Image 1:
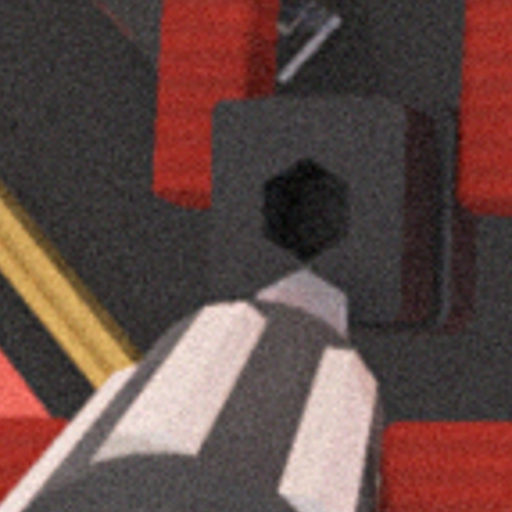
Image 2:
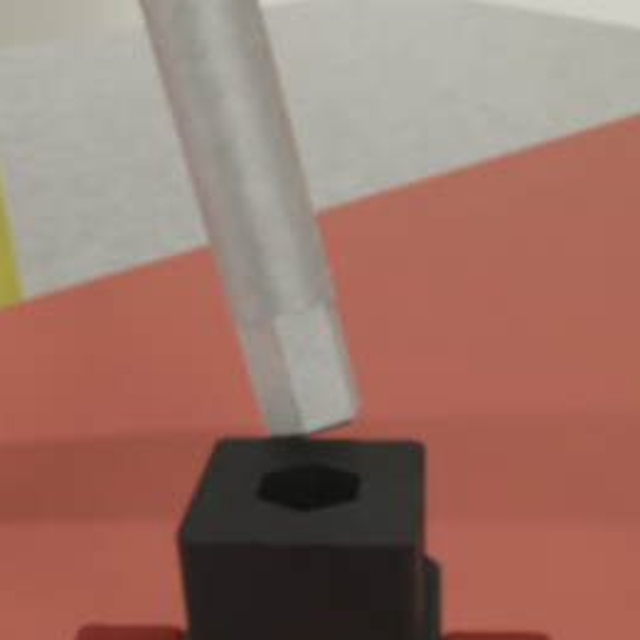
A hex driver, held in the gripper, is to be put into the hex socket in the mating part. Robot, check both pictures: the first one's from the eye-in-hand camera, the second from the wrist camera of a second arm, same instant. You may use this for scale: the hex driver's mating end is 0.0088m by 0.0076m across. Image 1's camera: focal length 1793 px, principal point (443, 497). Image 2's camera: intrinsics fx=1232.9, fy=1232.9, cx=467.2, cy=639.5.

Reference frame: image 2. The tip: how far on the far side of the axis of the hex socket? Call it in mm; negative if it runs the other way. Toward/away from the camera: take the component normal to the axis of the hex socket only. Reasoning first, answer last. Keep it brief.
Image 2: tip at (316, 425), hex socket at (309, 486)
Image 1: tip at (303, 317), hex socket at (305, 209)
Let g be the gap along the axis, d the offset away from image 2's camera, and s the offset to the right in image 2
s ≈ 0.8 mm
In image 2 it looks 5.1 mm out along the axis: 0.9 g + 0.43 d = 5.1
In image 1 it looks 9.3 mm across the axis (down is positive): 0.97 d + 0.24 s = 9.3
Solving: g = 1.2 mm, d = 9.4 mm
Answer: 9.4
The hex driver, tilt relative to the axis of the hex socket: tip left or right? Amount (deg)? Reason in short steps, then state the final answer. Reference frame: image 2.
Tip at (316, 425)
30 mm back along its center line: (211, 44)
If it were straight, that would be at (295, 37)
The difference has a component of 87.1 px left
At about 13.68 px/mm, that's 87.1 / 13.68 = 6.4 mm
Its tail end leans asin(6.4 / 30) = 12° that way, so its tip points right
Answer: right, 12°
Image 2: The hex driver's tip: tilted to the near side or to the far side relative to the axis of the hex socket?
near side
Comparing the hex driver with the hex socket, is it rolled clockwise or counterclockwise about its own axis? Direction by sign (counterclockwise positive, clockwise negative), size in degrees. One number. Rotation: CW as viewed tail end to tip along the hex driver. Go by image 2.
-2
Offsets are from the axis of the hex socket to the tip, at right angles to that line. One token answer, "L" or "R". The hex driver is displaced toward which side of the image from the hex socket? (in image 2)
R
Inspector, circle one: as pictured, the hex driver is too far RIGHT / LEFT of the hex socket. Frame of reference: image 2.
Right
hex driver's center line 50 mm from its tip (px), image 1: (240, 462)
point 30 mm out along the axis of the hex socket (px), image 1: (177, 191)
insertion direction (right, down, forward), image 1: [0.23, -0.11, 0.97]
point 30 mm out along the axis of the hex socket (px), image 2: (285, 75)
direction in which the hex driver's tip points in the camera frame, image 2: [0.22, 0.90, 0.39]
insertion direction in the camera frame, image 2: [-0.02, 0.84, 0.54]
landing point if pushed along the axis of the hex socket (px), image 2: (316, 438)
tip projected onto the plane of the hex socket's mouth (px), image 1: (307, 317)
